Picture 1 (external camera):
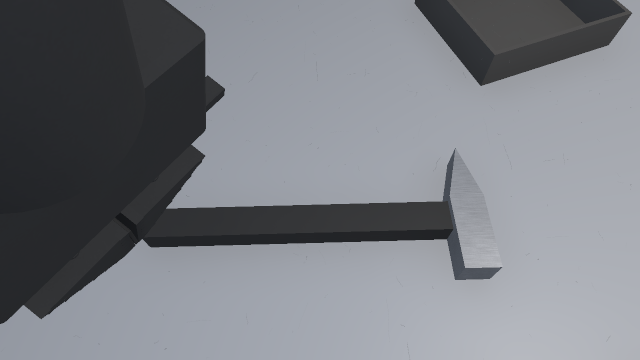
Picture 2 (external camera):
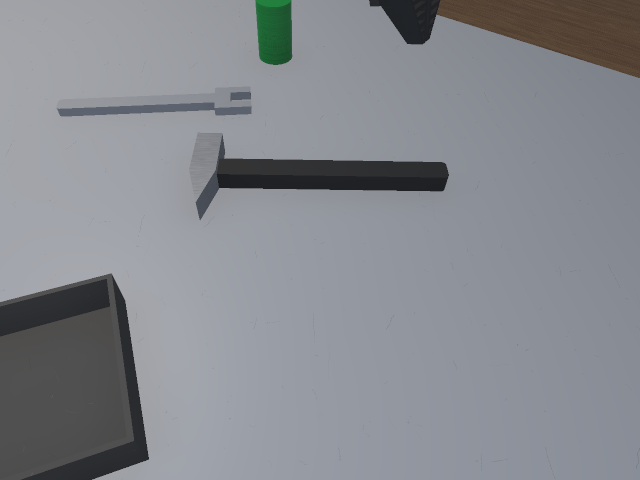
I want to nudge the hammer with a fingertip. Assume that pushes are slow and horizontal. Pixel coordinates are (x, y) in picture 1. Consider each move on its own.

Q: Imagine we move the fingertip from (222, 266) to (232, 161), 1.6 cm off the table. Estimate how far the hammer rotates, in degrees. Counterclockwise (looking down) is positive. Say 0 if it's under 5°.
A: -23

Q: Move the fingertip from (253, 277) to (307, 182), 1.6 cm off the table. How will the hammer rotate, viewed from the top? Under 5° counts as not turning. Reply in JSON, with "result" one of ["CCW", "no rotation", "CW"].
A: {"result": "CW"}

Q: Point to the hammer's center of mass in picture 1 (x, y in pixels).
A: (443, 222)

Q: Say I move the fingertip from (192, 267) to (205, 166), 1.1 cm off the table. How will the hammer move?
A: It slides, and turns clockwise by about 20° (seen from above).

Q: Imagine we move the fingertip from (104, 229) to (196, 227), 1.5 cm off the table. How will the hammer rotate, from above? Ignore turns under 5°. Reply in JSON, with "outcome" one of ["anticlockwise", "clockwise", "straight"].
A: {"outcome": "straight"}

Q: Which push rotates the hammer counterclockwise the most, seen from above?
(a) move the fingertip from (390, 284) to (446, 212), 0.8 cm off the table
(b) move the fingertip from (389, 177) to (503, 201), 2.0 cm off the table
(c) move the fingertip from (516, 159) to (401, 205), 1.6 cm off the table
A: (c)

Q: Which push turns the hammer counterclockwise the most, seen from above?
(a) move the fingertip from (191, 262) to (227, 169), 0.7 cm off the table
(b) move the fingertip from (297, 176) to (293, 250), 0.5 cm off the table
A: (b)
